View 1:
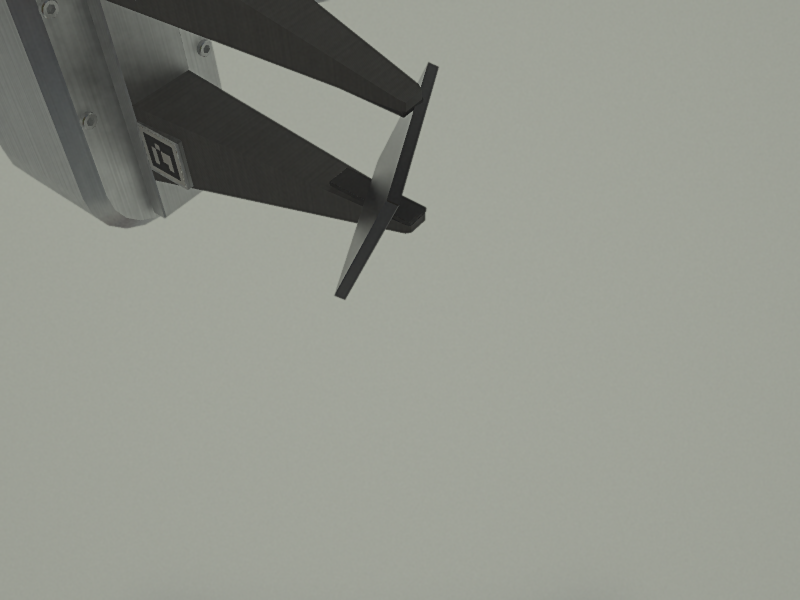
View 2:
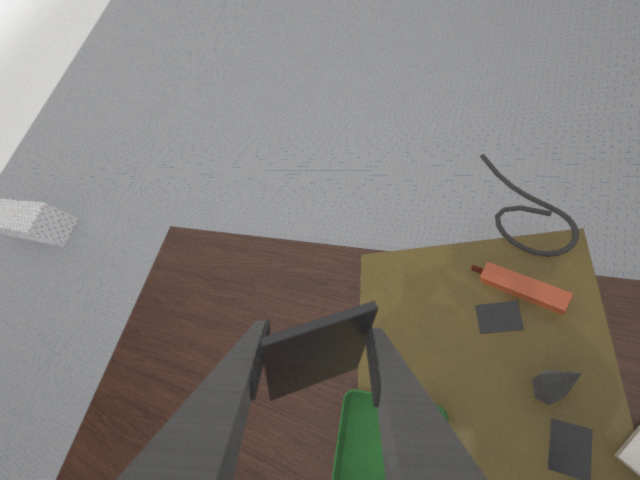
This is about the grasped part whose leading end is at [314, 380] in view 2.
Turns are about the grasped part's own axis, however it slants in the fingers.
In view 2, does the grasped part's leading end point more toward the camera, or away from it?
Away

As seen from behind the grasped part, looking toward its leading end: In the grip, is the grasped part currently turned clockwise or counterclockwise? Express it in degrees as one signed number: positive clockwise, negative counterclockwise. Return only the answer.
-24

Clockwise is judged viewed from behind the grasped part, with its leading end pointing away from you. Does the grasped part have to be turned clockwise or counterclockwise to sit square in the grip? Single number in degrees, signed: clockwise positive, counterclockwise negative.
24
